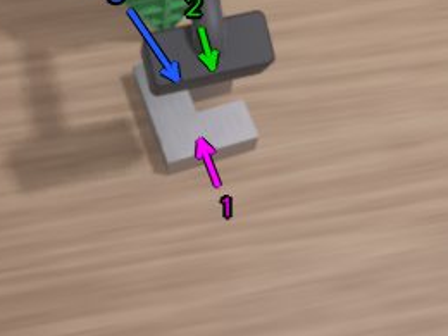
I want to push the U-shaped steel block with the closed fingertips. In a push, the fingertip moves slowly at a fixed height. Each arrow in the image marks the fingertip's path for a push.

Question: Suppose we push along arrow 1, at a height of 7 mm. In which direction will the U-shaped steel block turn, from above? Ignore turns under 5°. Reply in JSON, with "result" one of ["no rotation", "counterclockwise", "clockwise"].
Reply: {"result": "no rotation"}
